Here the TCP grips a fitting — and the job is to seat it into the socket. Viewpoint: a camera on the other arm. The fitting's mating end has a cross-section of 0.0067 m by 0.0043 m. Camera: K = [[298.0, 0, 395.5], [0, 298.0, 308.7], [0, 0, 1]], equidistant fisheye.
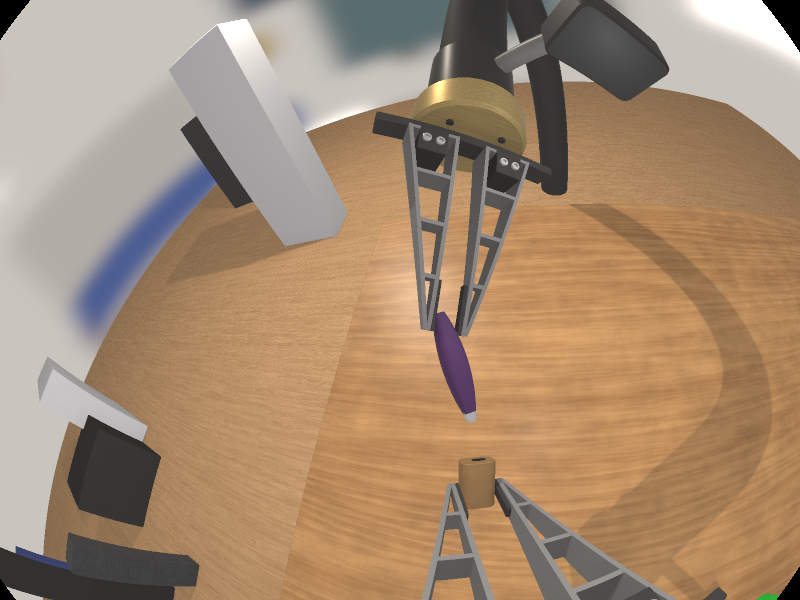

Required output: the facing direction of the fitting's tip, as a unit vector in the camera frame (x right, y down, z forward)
[0.28, 0.92, -0.26]
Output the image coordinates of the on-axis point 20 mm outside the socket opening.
[478, 422]
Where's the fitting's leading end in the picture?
[472, 421]
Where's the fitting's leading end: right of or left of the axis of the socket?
Left
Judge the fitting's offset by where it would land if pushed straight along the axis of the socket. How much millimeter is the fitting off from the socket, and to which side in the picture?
3.2 mm to the left
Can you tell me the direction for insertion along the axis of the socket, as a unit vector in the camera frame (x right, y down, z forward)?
[0.01, 0.96, -0.27]
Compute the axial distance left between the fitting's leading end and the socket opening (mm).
20.7 mm
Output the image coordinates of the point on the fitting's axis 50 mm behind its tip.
[444, 331]
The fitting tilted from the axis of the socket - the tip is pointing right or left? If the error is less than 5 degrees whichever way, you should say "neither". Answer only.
Right
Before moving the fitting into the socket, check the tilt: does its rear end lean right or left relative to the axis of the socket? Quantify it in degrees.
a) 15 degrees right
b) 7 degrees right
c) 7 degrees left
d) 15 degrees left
d
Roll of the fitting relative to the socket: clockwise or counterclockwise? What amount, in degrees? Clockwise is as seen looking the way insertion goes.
Can't tell exactly from this view: probably between 17 degrees clockwise and 19 degrees counterclockwise. I'd look again from closer, or from another side.
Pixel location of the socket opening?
[478, 459]
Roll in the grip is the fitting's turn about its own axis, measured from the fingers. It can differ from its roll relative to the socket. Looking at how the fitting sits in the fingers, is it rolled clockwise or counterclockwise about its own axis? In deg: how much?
Unclear from this view: probably between 23 degrees clockwise and 13 degrees counterclockwise. A closer look or another angle would help.
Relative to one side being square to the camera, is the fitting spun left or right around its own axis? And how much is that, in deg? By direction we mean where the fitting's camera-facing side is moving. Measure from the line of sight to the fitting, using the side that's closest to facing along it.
Unclear from this view: probably between 7 degrees left and 29 degrees right. A closer look or another angle would help.
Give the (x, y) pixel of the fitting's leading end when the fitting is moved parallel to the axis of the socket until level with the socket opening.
[472, 459]
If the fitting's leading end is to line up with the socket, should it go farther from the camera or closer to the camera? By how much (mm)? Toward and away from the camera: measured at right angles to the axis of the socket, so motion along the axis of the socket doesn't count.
Hard to tell from this view: probably between 4.0 mm closer and 6.0 mm farther. I'd look again from closer, or from another side.
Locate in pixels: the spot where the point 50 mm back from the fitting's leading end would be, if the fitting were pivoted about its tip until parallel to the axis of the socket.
[468, 327]
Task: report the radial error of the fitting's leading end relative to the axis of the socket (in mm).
3.2 mm
